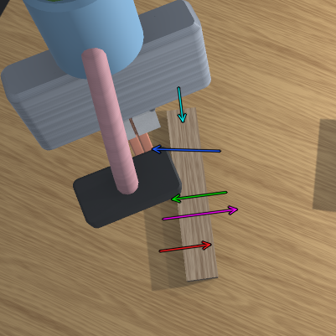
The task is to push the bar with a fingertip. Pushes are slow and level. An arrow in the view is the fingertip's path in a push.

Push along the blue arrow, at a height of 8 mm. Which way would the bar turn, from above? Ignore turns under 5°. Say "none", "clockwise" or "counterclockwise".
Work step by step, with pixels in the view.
The push goes from [219, 151] to [153, 149].
In the view, it goes mostly left.
The center of mass is at [191, 192].
The push's line passes above the center of mass.
Pushing left, above the center of mass, turns it counterclockwise.
Answer: counterclockwise
